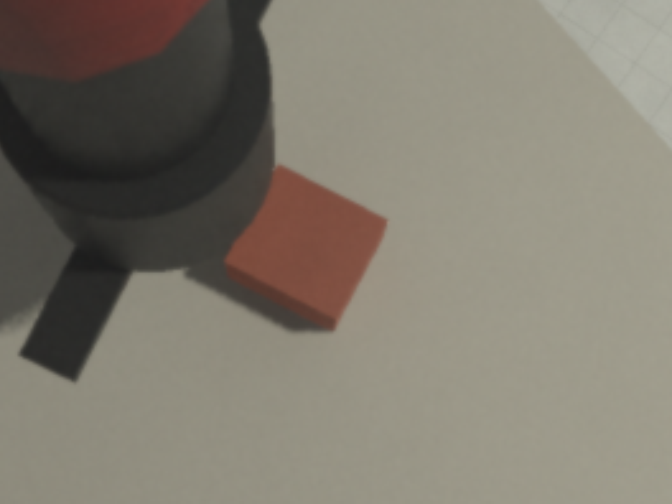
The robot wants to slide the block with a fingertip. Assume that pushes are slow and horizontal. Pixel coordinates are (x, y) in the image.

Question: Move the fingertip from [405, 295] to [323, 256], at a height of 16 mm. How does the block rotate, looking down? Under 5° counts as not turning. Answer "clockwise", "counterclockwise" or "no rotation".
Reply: no rotation
